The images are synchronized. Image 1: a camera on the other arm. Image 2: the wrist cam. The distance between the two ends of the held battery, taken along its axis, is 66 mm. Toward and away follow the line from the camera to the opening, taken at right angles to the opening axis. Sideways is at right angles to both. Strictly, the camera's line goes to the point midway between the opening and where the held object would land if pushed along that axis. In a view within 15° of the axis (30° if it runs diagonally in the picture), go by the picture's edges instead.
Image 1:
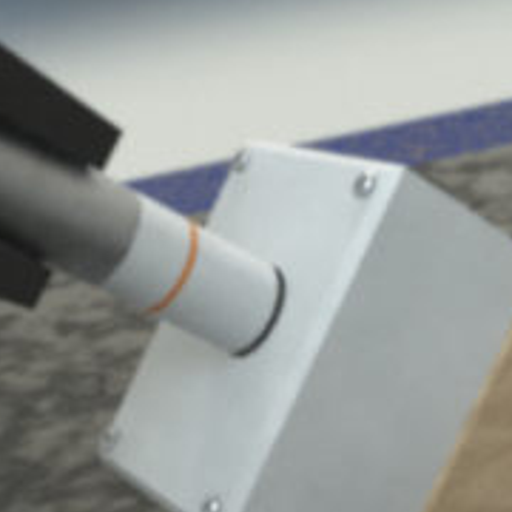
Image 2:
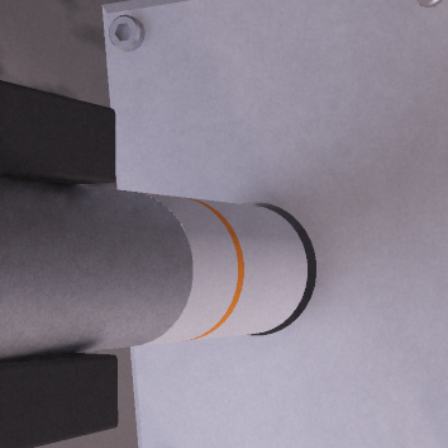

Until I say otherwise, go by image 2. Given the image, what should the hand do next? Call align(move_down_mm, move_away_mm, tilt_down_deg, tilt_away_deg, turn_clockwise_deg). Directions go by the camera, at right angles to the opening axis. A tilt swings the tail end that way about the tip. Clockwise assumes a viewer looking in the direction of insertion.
align(-0.1, -0.1, 0, 0, 0)
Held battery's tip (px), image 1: (247, 308)
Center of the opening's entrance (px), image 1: (253, 311)
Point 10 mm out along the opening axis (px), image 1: (211, 290)
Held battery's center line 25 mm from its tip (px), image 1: (139, 252)
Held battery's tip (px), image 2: (250, 269)
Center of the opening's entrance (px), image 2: (255, 269)
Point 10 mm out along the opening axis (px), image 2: (220, 268)
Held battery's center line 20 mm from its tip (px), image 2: (174, 269)
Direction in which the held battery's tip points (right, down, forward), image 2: [0.26, -0.04, 0.96]
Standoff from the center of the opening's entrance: 1.4 mm
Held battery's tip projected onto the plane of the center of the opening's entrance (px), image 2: (254, 269)
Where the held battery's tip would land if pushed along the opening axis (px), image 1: (253, 311)
